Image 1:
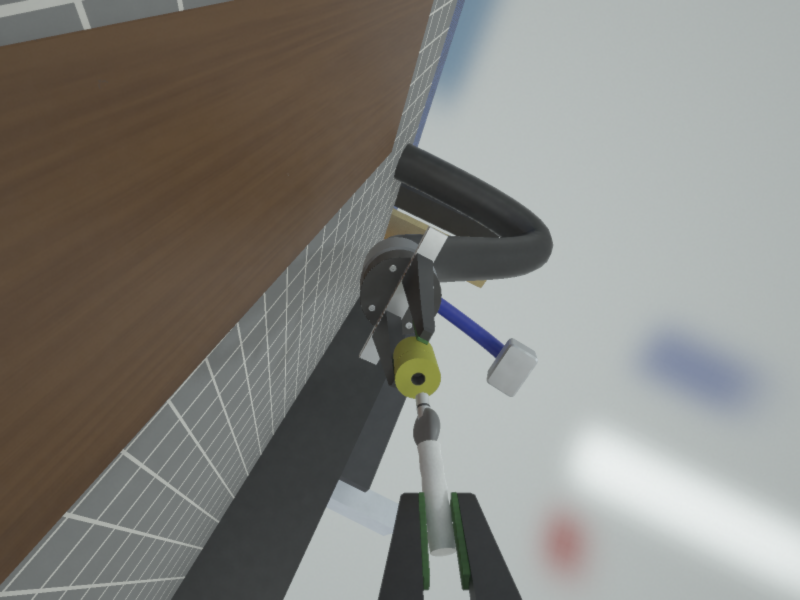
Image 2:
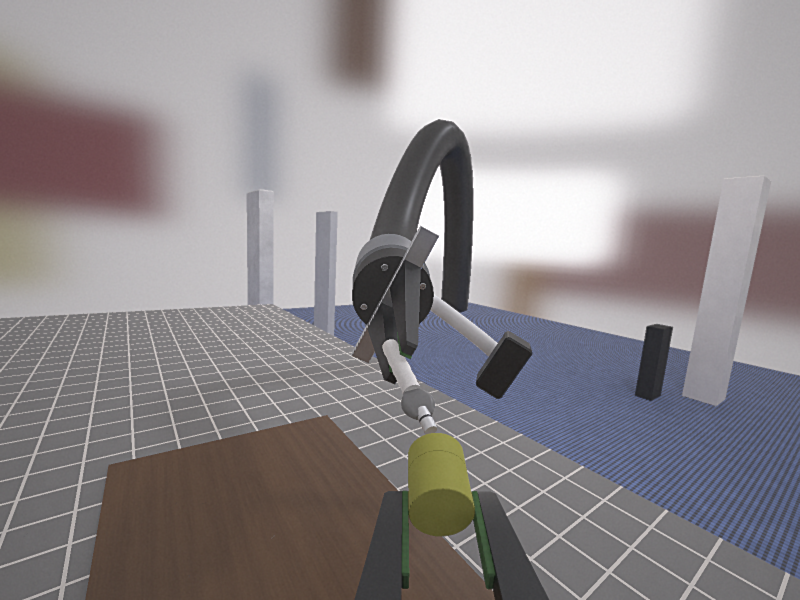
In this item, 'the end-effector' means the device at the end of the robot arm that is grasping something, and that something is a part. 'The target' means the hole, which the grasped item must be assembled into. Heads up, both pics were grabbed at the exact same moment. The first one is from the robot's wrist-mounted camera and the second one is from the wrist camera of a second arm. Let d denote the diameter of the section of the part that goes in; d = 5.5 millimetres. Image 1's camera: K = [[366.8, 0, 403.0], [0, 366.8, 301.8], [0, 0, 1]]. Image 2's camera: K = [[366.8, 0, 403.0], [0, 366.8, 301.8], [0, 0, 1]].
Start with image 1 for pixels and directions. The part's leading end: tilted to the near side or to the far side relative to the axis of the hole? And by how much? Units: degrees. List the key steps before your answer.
If it were straight, the part would be seen about 33° from end-on
It's seen about 56° from end-on
Its rear end leans 56 - 33 = 23° to the far side, so its leading end points to the near side
So: near side, 23°
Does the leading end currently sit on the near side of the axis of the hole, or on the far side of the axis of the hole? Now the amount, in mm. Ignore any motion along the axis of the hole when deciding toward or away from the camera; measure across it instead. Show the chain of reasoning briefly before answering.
Image 1: leading end at (421, 396), hole at (418, 379)
Image 2: leading end at (431, 430), hole at (435, 455)
Let g be the gap along the axis, d the offset away from image 1's camera, and s the offset to the right in image 1
s ≈ 0.1 mm
In image 1 it looks 7.1 mm out along the axis: 0.51 g + 0.86 d = 7.1
In image 2 it looks -0.8 mm across the axis (right is positive): -0.71 d + 0.7 s = -0.8
Solving: g = 11.9 mm, d = 1.2 mm
So: far side, 1.2 mm
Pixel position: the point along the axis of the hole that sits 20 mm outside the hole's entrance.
(423, 405)
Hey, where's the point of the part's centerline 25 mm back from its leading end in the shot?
(430, 455)
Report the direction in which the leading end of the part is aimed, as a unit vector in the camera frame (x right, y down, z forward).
[-0.08, -0.66, 0.75]
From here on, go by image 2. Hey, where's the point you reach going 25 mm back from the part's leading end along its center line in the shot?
(409, 386)
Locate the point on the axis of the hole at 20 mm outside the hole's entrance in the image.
(431, 419)
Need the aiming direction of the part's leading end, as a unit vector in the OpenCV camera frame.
[0.33, 0.53, -0.78]
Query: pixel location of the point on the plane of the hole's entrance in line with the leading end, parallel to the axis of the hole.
(433, 453)
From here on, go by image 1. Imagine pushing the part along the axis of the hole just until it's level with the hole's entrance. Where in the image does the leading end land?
(419, 381)
